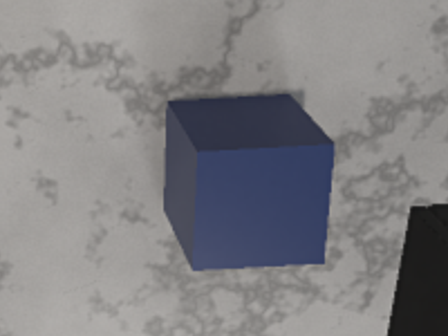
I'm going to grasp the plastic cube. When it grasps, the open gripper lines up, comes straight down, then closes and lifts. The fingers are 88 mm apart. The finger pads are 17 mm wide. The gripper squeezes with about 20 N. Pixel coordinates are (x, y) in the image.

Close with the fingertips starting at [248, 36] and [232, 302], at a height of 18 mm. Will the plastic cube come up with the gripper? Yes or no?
Yes
